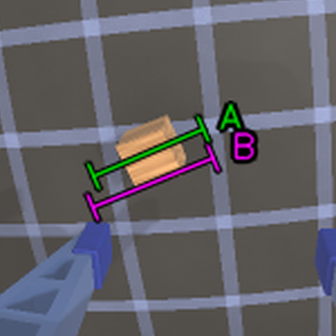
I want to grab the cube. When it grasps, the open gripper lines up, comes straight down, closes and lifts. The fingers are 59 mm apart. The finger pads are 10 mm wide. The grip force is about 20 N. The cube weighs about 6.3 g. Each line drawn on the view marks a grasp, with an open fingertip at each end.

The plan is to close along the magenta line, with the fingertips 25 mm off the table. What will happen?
The fingers miss it, and close on air.
